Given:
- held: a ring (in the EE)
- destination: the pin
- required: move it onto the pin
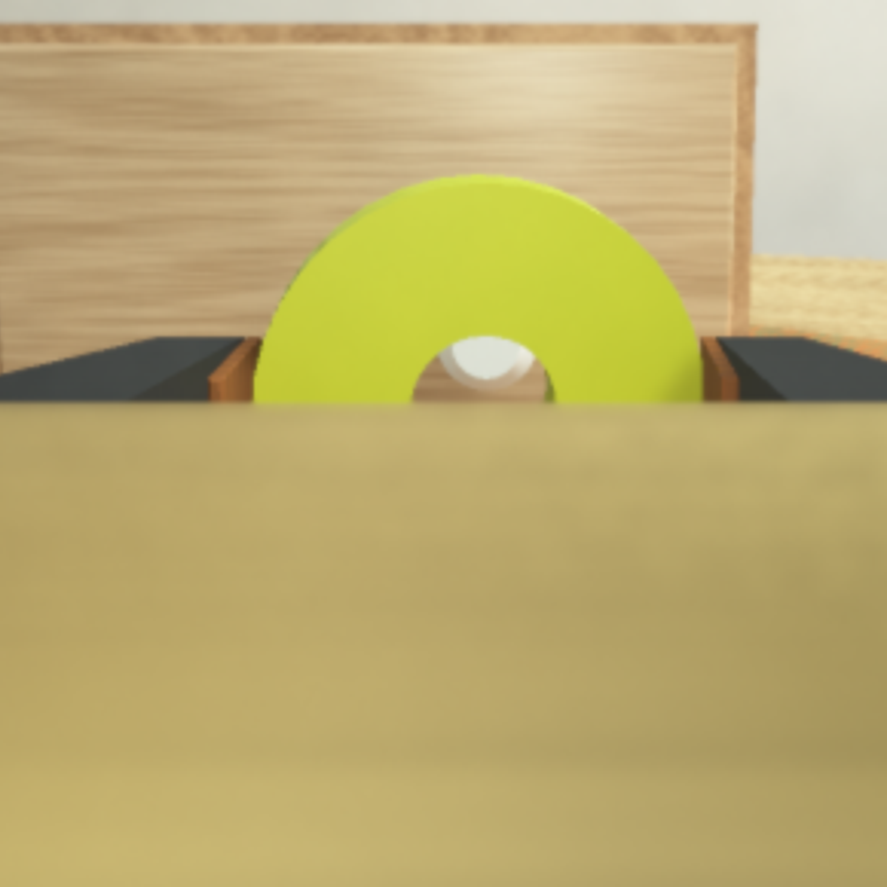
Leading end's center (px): [477, 385]
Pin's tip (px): [486, 346]
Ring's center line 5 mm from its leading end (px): [481, 400]
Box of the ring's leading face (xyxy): [262, 176, 683, 586]
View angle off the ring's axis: 17°
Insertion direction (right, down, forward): [0.00, -0.15, 0.99]
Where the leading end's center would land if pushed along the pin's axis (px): [486, 335]
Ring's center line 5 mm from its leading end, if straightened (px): [475, 401]
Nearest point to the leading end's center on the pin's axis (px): [477, 398]
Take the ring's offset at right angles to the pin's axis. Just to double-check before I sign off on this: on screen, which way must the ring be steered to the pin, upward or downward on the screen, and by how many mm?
Downward, 1.3 mm
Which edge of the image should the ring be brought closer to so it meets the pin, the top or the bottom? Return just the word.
bottom
